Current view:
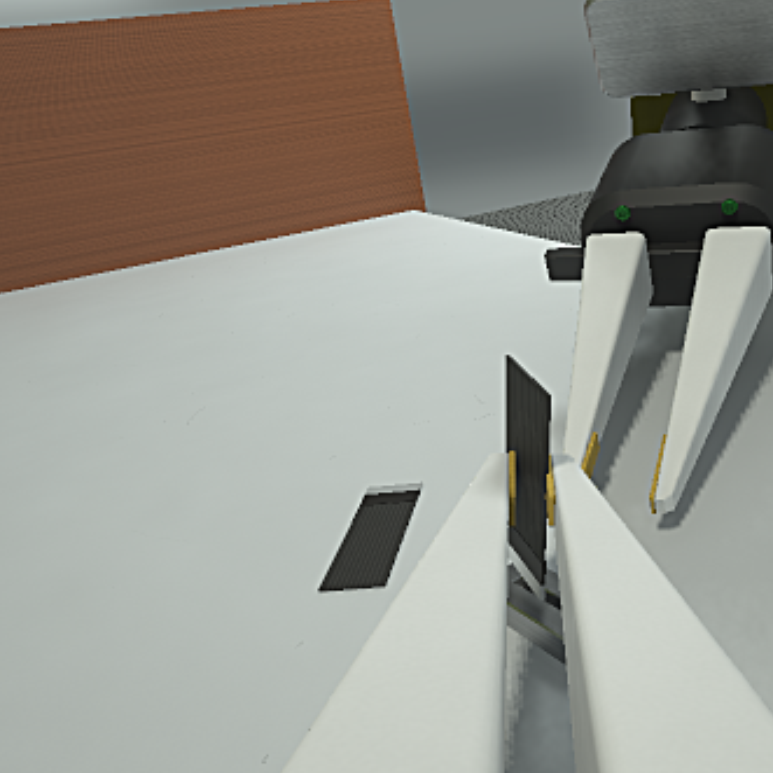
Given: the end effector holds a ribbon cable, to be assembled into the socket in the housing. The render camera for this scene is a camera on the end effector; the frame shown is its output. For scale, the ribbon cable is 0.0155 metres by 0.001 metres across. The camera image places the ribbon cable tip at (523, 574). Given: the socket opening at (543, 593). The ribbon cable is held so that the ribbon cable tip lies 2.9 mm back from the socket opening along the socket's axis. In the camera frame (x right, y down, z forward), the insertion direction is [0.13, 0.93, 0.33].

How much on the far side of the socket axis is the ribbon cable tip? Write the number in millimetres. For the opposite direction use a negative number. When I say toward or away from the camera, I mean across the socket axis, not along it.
3.3

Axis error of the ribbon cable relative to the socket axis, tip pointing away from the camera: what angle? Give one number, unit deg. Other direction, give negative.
11

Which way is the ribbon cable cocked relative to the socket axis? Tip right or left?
Left

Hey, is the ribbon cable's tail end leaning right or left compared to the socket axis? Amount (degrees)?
Right, 7°

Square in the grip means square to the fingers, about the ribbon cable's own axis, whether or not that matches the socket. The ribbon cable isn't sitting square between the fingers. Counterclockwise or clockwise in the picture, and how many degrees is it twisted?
Counterclockwise, 28°

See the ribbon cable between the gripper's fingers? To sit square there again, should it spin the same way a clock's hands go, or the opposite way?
It should spin the same way as a clock's hands, by 28°.

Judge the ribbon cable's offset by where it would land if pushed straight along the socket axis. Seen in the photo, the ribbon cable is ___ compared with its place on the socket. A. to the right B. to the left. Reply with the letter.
B

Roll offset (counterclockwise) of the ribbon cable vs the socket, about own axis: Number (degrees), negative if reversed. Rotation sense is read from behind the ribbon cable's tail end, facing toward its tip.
-12

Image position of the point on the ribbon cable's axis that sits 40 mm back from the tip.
(526, 409)

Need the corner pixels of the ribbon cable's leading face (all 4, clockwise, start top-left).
(504, 551), (508, 550), (544, 599), (540, 601)

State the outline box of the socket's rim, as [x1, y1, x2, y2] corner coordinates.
[513, 575, 576, 613]

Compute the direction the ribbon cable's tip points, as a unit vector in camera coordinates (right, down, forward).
[-0.02, 0.86, 0.50]

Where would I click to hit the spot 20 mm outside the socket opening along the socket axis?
(530, 506)

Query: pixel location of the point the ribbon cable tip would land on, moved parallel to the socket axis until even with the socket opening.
(525, 586)
